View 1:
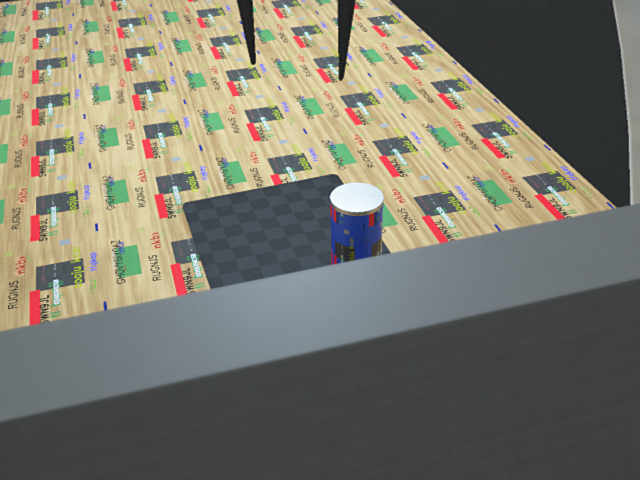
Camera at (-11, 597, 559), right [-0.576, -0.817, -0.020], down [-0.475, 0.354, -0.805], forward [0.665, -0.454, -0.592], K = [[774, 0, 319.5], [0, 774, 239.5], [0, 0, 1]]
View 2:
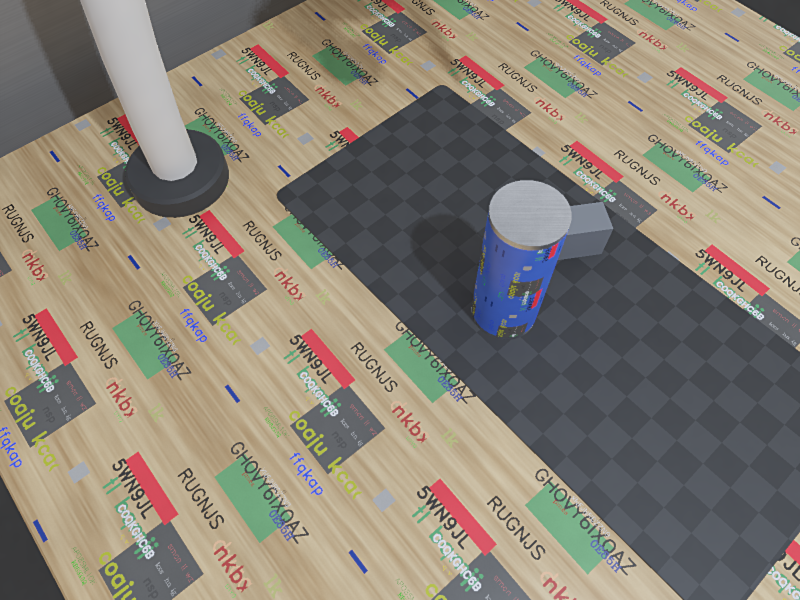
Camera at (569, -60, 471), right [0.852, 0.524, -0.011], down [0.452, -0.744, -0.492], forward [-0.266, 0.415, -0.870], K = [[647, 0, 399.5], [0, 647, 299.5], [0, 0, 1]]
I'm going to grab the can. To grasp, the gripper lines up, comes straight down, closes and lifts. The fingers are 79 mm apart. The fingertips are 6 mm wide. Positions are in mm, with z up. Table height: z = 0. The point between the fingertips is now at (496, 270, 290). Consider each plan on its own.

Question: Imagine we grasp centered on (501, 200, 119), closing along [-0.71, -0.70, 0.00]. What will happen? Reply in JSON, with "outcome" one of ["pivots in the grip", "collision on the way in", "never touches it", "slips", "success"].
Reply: {"outcome": "success"}

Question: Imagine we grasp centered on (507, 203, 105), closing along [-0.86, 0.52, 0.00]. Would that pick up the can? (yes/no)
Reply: yes

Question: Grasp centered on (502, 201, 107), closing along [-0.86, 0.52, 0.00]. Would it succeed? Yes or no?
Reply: Yes

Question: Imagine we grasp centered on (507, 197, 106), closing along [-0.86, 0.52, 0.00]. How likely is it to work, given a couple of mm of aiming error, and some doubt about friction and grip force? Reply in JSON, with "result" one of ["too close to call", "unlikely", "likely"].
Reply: {"result": "likely"}

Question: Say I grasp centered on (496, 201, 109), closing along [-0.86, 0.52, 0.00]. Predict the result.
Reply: It's held firmly, and lifts cleanly.

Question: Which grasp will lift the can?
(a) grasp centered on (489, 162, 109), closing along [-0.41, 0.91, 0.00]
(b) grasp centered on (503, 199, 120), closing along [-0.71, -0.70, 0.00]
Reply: (b)

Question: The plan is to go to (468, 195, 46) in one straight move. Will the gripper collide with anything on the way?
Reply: Yes

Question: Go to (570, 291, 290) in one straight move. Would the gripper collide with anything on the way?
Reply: No
